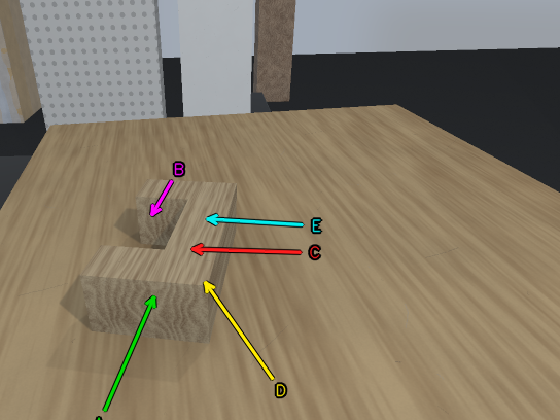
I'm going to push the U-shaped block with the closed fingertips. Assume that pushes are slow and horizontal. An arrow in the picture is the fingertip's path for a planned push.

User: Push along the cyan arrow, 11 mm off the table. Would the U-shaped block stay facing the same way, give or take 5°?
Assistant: No.
